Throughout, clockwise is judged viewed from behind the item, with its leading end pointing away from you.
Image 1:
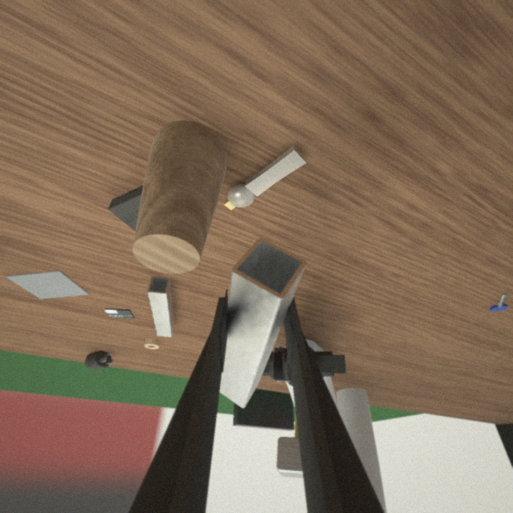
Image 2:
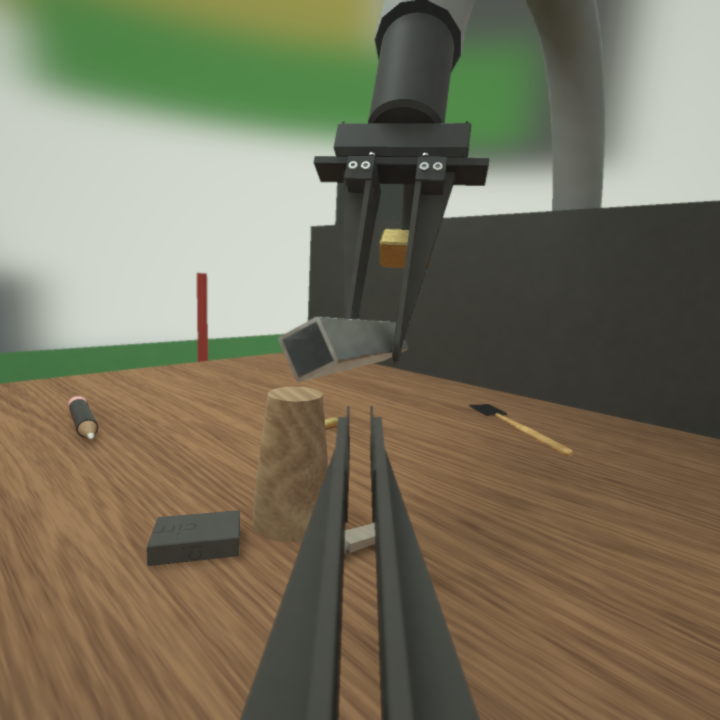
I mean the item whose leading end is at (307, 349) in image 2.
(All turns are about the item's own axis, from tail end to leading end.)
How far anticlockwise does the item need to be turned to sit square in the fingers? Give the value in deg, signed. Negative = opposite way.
31
